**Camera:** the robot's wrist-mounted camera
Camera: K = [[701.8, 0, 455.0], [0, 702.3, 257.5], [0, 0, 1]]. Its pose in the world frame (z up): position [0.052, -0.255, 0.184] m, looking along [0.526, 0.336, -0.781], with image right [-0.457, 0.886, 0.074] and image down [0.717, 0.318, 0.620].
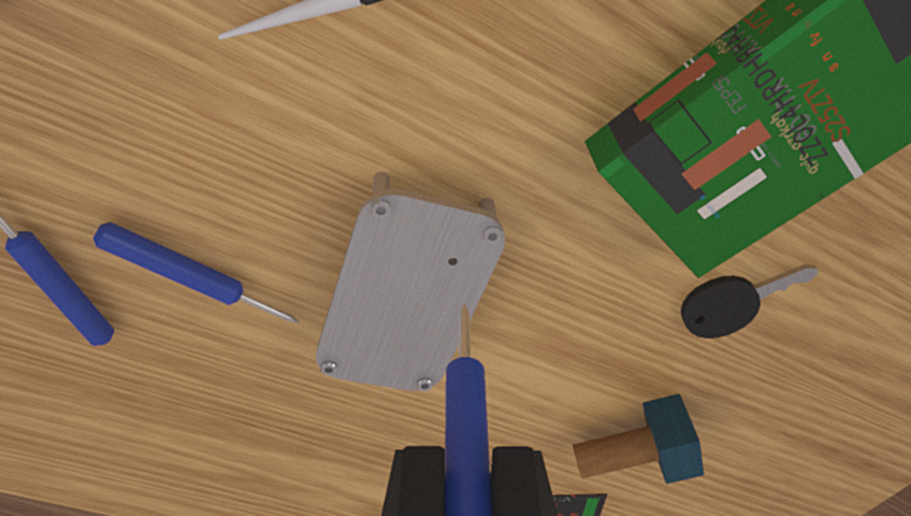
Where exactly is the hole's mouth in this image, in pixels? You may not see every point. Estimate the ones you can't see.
[452, 261]

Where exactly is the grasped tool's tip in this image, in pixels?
[463, 303]

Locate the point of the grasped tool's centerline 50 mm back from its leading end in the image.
[467, 465]

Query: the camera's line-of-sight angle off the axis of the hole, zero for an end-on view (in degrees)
38.9°

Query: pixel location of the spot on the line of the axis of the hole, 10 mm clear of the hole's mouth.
[455, 282]

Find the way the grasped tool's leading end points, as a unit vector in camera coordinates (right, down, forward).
[0.00, -0.57, 0.82]

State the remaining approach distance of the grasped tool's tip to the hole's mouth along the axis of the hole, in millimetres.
37.8 mm

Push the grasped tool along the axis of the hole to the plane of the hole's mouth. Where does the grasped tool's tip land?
[453, 217]

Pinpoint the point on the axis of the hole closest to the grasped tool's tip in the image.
[463, 350]

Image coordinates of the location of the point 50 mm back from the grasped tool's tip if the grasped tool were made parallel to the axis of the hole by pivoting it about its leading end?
[485, 474]

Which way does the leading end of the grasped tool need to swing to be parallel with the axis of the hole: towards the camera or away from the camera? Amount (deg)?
Towards, 4.0°

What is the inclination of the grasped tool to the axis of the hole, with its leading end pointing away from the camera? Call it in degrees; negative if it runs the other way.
+4.0

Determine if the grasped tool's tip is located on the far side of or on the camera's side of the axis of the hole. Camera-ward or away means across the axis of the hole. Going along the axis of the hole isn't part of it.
Camera's side

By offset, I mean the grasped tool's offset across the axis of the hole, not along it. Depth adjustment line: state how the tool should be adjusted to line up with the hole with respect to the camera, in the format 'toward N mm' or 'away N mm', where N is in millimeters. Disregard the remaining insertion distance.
away 16.6 mm

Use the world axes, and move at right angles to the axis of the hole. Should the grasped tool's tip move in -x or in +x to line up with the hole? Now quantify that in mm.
+x, 14.9 mm

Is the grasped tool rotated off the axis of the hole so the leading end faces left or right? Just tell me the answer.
Right

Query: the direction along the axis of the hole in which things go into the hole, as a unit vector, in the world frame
[0.00, 0.00, -1.00]

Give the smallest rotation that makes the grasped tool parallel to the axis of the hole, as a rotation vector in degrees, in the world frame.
[-5, 1, 0]

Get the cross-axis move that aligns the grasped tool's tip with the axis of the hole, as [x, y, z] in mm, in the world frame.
[14.9, 7.6, 0.0]
